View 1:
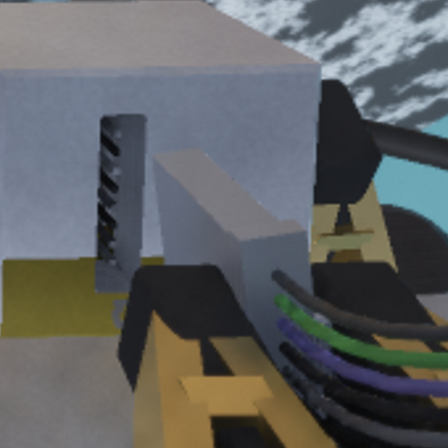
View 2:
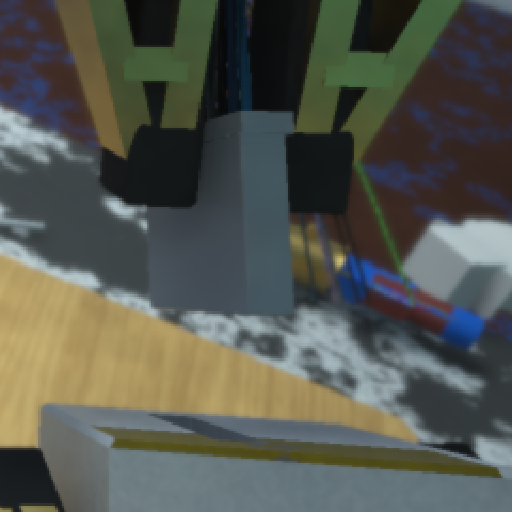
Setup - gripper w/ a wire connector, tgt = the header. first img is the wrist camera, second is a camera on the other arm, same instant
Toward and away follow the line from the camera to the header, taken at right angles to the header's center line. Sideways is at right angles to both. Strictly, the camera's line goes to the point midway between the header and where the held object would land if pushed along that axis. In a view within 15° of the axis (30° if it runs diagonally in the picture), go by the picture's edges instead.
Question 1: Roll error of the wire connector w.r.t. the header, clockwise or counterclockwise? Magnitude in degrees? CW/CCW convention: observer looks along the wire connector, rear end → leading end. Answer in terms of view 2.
Counterclockwise, 9°

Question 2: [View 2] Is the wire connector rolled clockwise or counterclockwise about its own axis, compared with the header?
Counterclockwise

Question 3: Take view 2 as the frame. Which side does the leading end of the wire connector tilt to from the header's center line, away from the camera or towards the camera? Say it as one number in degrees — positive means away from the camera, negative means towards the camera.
2

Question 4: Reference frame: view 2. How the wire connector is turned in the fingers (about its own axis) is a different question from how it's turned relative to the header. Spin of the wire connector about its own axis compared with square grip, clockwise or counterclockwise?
Counterclockwise

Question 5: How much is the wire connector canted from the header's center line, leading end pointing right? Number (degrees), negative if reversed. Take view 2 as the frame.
1

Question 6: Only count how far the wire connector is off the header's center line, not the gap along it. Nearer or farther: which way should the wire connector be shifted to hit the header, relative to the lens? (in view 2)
Nearer

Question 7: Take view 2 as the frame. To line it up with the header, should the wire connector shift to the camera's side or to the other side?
the camera's side

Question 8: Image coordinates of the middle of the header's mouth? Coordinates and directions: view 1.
[120, 204]

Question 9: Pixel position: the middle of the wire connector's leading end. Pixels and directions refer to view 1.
[186, 245]

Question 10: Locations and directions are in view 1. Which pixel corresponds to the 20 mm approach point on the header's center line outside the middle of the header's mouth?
[210, 301]

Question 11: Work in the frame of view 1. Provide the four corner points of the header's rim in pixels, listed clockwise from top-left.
[100, 114], [147, 114], [139, 292], [94, 293]

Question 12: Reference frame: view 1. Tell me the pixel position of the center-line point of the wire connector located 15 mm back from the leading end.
[262, 332]

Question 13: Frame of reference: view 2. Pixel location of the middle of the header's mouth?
[201, 427]

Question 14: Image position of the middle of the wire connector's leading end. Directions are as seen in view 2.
[215, 312]

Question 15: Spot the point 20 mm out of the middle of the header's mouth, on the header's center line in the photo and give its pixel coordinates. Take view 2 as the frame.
[198, 224]

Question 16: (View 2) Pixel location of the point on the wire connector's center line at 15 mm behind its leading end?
[208, 165]

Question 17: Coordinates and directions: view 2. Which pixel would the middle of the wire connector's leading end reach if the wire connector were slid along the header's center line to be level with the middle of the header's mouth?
[217, 427]

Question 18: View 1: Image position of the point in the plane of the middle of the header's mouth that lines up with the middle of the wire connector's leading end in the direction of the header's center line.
[138, 196]

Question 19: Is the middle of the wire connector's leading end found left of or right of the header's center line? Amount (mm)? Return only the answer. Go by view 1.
Right, 2 mm

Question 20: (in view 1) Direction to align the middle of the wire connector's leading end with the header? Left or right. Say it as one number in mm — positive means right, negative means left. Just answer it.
-2
